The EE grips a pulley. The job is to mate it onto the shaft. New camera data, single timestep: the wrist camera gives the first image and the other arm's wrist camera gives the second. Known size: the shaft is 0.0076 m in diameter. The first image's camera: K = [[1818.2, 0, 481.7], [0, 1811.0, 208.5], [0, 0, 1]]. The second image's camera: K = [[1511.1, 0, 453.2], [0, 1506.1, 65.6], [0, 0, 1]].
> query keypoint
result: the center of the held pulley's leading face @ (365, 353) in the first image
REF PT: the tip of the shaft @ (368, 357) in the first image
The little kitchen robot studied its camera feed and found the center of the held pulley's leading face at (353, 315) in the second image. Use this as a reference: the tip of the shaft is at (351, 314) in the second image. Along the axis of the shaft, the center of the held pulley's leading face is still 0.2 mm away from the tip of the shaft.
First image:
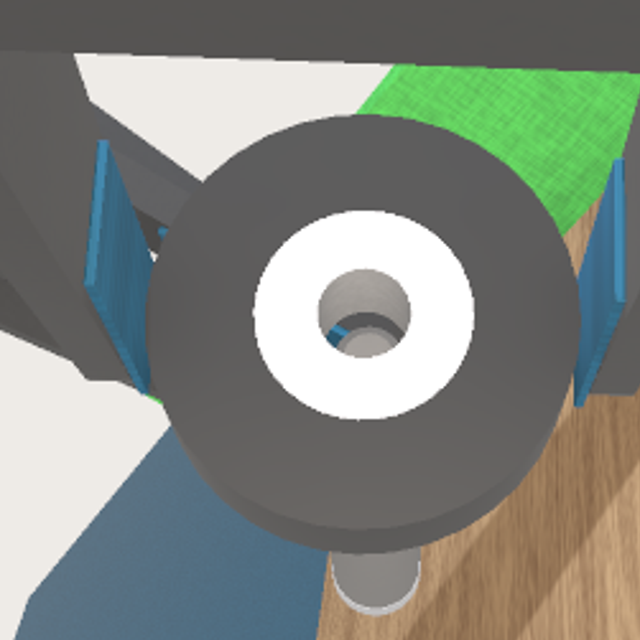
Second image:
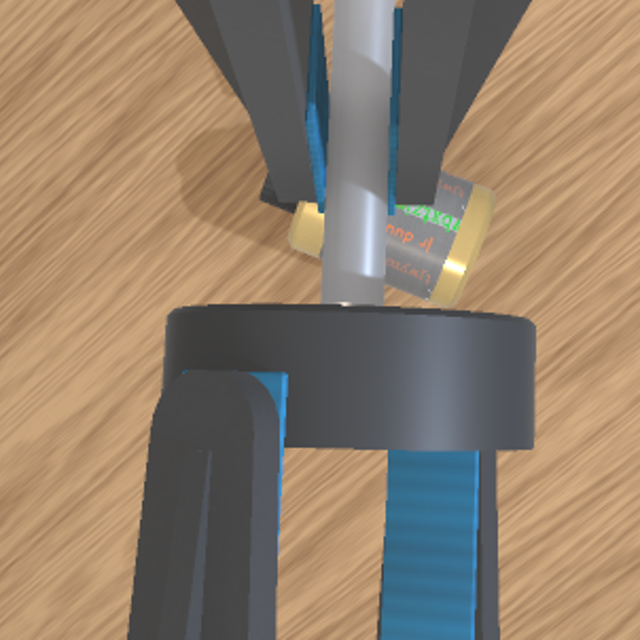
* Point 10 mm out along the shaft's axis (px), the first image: (367, 330)
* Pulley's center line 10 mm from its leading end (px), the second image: (349, 401)
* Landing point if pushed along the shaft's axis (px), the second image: (353, 314)
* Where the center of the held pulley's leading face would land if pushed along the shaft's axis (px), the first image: (365, 354)
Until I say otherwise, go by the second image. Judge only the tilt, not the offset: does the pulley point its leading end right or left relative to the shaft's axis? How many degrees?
0°
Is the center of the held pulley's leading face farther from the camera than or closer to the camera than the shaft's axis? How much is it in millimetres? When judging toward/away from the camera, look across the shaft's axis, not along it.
0 mm
